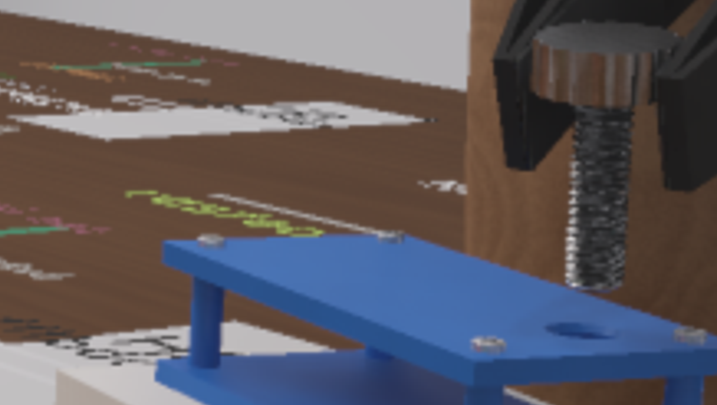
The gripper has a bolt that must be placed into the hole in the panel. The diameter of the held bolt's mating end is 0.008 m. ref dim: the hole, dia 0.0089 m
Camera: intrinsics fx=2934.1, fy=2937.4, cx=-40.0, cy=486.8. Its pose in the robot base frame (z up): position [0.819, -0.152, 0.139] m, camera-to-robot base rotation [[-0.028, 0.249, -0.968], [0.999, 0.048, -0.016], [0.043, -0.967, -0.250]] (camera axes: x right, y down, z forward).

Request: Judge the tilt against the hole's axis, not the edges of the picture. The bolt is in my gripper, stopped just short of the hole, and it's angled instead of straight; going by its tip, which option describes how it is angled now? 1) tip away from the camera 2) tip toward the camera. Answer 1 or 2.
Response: 1
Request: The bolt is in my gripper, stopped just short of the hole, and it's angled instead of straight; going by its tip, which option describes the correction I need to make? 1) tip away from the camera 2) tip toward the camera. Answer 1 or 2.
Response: 2
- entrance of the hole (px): (584, 331)
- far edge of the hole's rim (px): (585, 325)
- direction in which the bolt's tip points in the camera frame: [0.03, 0.93, 0.37]
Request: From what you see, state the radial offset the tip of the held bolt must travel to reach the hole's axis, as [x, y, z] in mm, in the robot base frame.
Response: [-0.1, -0.7, 0.0]
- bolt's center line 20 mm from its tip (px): (602, 138)
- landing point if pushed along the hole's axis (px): (589, 331)
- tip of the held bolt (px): (594, 283)
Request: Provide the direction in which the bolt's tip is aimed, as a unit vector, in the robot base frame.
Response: [-0.12, 0.07, -0.99]
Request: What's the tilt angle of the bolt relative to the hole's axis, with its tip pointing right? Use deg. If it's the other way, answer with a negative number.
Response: 2
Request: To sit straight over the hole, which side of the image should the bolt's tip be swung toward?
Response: Left
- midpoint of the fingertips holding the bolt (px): (591, 125)
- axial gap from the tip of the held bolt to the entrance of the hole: 0.0066 m
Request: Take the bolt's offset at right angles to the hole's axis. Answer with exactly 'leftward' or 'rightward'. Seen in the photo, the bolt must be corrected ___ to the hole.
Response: leftward
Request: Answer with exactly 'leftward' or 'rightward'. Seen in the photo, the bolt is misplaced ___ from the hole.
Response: rightward
